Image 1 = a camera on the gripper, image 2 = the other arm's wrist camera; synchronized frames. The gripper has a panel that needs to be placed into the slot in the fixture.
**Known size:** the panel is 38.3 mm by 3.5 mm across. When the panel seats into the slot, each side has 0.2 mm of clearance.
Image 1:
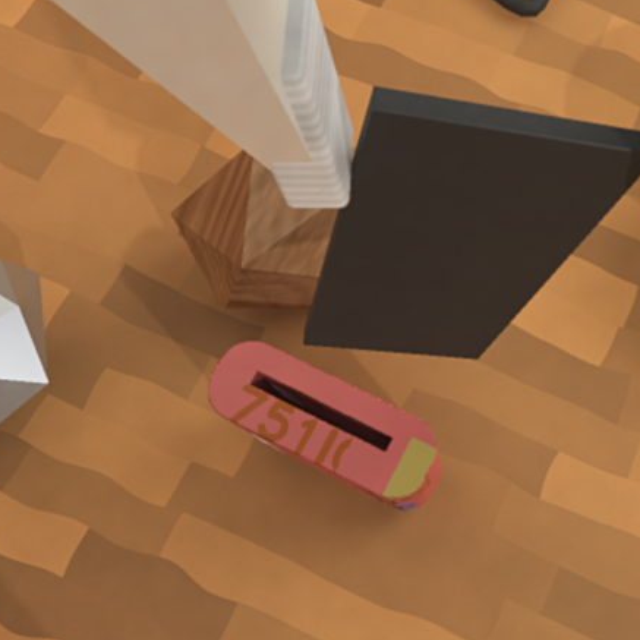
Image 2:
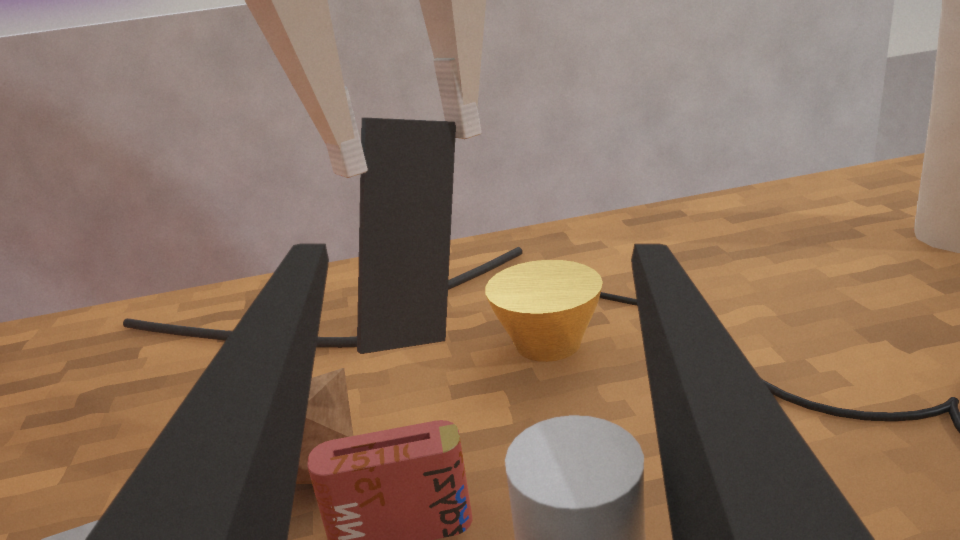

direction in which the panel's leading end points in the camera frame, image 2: [-0.06, 0.97, 0.22]
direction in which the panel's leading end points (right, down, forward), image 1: [-0.29, 0.36, 0.89]
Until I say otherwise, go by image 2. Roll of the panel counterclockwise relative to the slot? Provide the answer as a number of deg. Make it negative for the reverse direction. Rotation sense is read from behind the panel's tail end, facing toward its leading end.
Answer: 26
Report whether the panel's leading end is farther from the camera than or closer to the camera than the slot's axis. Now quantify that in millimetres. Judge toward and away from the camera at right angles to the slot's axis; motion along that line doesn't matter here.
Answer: farther, 15.7 mm
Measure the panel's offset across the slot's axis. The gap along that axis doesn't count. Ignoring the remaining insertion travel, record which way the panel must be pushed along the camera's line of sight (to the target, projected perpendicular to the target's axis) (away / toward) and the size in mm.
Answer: Toward, 15.7 mm
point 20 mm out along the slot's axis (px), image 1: [306, 395]
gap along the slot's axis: 32.8 mm
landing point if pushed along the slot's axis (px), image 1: [403, 377]
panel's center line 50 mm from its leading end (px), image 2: [406, 223]
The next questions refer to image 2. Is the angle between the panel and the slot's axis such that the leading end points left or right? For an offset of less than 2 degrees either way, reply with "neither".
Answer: left
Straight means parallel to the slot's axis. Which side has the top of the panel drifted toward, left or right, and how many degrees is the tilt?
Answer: Right, 12°
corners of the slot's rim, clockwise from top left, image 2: [333, 450], [429, 432], [429, 438], [332, 456]
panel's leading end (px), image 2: [402, 346]
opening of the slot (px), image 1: [320, 410]
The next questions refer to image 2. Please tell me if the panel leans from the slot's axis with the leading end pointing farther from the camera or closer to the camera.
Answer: closer
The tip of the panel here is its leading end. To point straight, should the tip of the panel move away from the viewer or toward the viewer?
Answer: away
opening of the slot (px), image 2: [381, 444]
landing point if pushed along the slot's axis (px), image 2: [414, 412]
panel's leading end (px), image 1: [392, 345]
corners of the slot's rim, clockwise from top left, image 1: [257, 370], [392, 437], [385, 451], [249, 384]
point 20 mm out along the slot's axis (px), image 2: [372, 403]
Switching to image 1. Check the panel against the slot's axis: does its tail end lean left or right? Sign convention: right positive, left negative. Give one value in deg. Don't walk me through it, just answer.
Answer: 15
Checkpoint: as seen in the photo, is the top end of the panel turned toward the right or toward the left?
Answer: right
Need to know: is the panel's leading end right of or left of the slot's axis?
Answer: right
